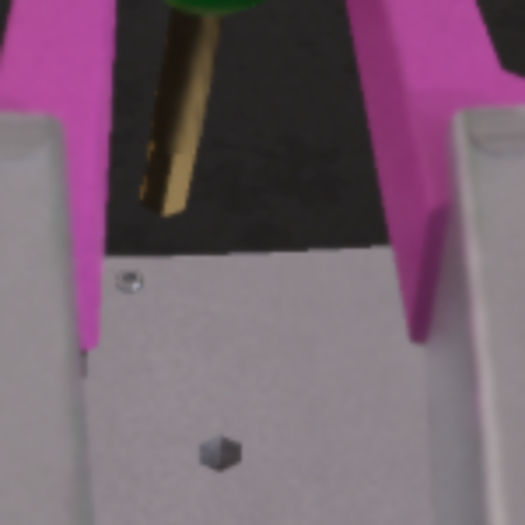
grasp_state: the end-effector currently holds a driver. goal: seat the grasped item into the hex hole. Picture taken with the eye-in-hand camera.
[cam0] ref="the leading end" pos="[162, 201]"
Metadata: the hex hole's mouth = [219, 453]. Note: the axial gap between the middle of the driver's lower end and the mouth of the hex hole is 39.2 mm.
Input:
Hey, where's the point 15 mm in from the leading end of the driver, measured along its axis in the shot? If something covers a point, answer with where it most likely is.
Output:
[180, 104]

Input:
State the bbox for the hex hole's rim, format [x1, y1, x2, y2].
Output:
[198, 435, 241, 471]

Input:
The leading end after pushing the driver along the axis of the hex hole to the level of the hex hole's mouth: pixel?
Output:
[178, 408]

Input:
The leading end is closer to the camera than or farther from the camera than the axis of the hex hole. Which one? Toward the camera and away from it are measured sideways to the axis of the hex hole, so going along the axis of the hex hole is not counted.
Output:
Farther

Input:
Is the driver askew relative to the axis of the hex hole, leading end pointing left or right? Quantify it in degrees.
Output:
10.7° left

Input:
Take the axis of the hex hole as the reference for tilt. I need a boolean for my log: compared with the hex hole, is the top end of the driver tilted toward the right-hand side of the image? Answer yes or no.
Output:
yes
